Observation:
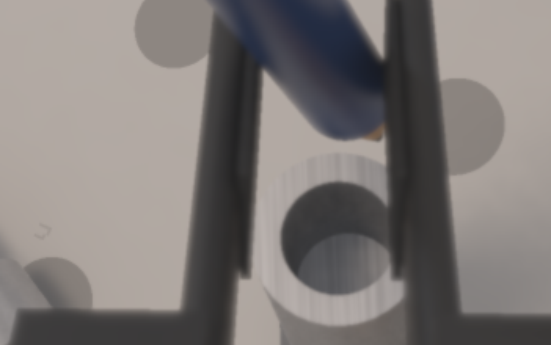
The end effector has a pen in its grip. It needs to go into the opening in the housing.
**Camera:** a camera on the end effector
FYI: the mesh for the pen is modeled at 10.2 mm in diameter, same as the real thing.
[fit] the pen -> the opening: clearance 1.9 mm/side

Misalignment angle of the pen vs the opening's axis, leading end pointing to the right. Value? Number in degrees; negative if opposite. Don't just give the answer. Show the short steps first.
Leading end at (378, 137)
30 mm back along its center line: (326, 64)
If it were straight, that would be at (370, 55)
The difference has a component of 44.1 px to the left
At about 10.05 px/mm, that's 44.1 / 10.05 = 4.4 mm
Its back end leans asin(4.4 / 30) = 8° that way, so its leading end points to the right
Answer: 8

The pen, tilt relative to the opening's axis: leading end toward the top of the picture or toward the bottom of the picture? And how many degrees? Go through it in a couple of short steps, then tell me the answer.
Leading end at (378, 137)
30 mm back along its center line: (326, 64)
If it were straight, that would be at (370, 55)
The difference has a component of 7.4 px toward the bottom of the picture
At about 9.53 px/mm, that's 7.4 / 9.53 = 0.8 mm
Its back end leans asin(0.8 / 30) = 2° that way, so its leading end points toward the top of the picture
Answer: 2 degrees up

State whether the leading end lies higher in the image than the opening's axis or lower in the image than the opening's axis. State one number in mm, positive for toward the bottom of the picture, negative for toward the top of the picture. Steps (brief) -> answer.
Leading end at (378, 137), opening at (338, 237)
Gap along the axis ≈ 12.2 mm
Pushed straight in, it lands at (380, 164)
Its miss has a component of 72.3 px toward the top of the picture
Scale that way ≈ 8.02 px/mm
Offset = 72.3 / 8.02 = 9.0 mm
Answer: -9.0

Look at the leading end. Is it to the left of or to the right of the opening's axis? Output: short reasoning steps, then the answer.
Leading end at (378, 137), opening at (338, 237)
Gap along the axis ≈ 12.2 mm
Pushed straight in, it lands at (380, 164)
Its miss has a component of 43.6 px to the right
Scale that way ≈ 8.24 px/mm
Offset = 43.6 / 8.24 = 5.3 mm
Answer: right

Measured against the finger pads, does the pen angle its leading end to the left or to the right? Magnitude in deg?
12 degrees right
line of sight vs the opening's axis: 13 degrees
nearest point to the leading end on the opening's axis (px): (333, 214)
